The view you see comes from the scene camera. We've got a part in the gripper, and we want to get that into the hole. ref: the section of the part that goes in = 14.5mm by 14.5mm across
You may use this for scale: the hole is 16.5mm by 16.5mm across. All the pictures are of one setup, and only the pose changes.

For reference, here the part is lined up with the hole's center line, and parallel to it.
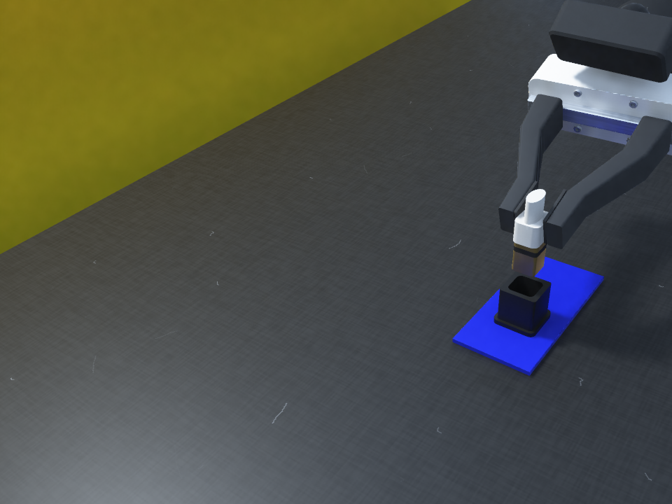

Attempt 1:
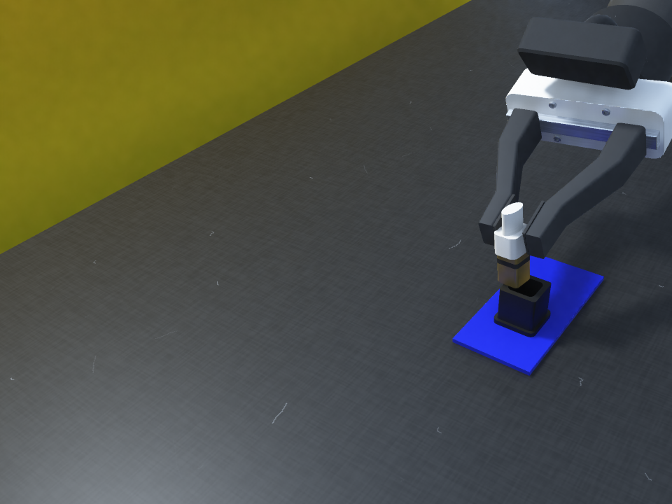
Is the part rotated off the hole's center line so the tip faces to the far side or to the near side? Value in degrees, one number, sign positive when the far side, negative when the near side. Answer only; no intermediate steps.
-3
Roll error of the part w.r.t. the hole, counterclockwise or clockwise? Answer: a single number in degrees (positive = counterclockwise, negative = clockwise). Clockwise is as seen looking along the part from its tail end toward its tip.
-9
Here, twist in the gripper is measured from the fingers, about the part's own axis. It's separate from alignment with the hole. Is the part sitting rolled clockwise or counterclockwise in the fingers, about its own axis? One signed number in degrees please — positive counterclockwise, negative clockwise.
-8
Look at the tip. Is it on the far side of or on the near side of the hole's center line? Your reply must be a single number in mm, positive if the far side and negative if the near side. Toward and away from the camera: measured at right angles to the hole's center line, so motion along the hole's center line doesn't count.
3.3
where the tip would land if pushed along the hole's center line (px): (513, 281)
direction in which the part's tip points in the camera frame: [0.14, 0.86, 0.50]

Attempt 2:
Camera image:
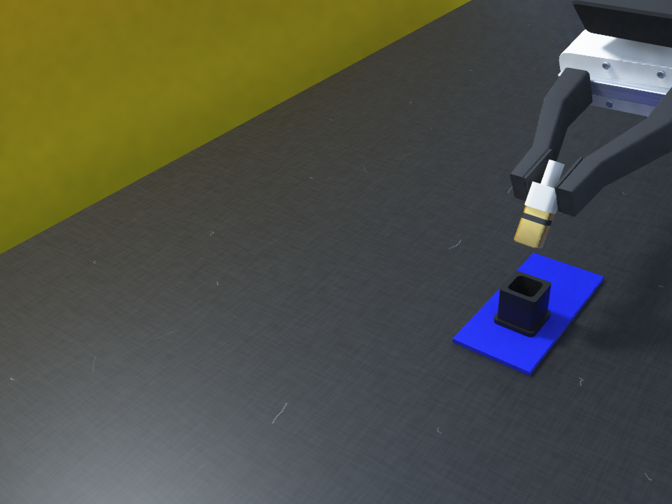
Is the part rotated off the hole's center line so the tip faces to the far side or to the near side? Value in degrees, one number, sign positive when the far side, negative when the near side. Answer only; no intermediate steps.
-28
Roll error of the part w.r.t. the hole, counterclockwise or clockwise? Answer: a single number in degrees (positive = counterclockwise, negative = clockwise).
6
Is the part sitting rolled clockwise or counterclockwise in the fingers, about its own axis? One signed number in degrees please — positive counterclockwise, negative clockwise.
16
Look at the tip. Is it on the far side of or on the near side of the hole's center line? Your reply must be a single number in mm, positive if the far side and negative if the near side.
-2.9
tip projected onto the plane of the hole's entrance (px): (522, 288)
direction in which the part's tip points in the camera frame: [-0.29, 0.94, 0.18]

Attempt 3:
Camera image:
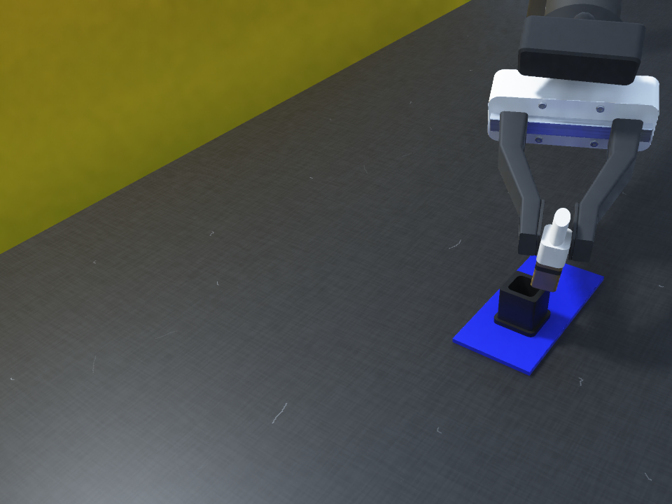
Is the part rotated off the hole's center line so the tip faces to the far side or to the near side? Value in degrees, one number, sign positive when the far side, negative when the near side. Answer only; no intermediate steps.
6
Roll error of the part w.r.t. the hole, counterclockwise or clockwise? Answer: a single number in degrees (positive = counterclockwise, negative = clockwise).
17
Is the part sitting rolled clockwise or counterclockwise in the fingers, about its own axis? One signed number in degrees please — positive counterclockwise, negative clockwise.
-4
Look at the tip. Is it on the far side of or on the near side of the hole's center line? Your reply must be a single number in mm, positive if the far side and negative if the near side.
-4.0
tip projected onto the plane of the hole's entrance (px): (543, 292)
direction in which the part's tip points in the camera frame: [0.00, 0.74, 0.67]

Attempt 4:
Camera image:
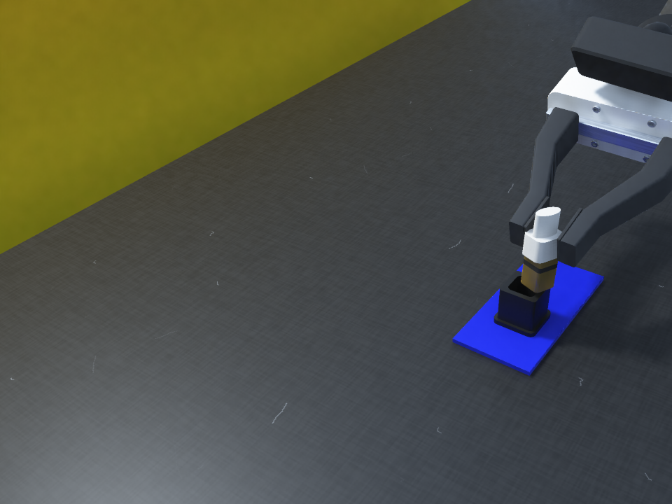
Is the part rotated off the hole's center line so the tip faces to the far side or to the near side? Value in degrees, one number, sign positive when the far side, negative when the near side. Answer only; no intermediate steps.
-4
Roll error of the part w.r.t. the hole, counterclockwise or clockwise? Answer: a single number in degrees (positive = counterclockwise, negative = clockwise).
-23
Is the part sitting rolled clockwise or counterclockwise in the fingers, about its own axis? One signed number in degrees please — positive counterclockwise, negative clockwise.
-21
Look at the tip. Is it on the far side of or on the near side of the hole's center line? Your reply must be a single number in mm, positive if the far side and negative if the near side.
-1.7
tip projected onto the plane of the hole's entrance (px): (536, 289)
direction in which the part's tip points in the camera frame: [0.02, 0.86, 0.52]

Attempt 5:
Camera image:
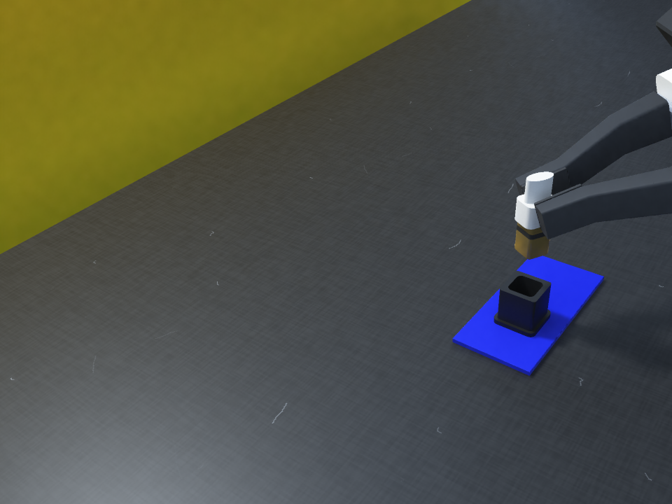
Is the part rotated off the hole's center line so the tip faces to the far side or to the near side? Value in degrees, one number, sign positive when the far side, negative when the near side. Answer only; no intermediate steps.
-1
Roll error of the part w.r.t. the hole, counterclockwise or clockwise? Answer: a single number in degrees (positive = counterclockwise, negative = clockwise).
-29
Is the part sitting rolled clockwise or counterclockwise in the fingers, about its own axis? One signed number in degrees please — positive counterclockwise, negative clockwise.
14
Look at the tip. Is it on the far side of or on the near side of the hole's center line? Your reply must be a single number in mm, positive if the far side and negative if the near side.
1.9
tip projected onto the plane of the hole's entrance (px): (527, 284)
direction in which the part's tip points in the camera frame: [0.05, 0.83, 0.56]

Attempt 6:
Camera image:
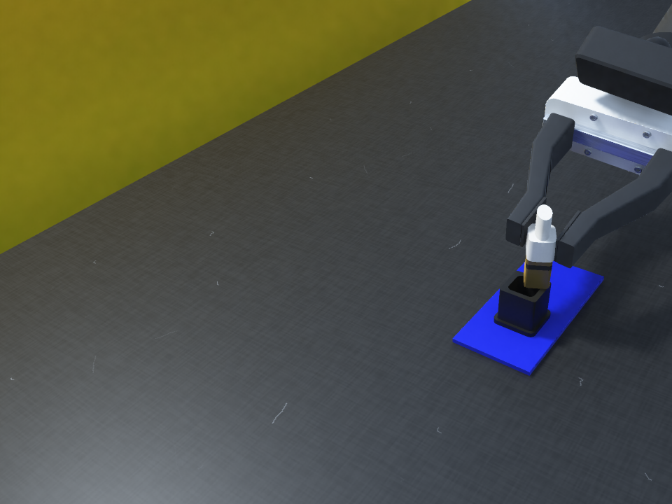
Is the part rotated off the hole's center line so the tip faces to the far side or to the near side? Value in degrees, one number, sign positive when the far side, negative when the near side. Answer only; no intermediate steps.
0
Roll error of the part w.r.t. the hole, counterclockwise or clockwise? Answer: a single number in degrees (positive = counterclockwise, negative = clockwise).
28
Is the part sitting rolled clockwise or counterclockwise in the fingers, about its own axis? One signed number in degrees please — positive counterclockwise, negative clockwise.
29
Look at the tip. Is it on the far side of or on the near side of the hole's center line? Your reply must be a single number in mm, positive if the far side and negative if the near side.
5.6
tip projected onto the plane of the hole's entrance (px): (536, 281)
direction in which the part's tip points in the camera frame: [0.06, 0.82, 0.57]

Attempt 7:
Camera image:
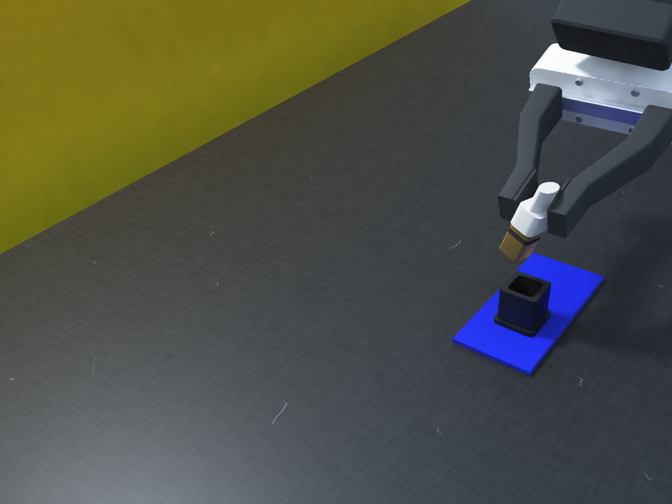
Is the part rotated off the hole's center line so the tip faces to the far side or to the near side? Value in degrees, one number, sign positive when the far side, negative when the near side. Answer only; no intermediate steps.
3
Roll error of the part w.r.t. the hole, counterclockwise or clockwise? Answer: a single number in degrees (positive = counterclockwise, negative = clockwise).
-12
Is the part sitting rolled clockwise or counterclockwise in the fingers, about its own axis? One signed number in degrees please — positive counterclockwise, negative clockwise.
-12
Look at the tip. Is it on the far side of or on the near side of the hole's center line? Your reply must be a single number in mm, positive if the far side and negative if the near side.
3.9
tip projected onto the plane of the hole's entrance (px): (511, 280)
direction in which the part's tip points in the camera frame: [-0.22, 0.72, 0.65]
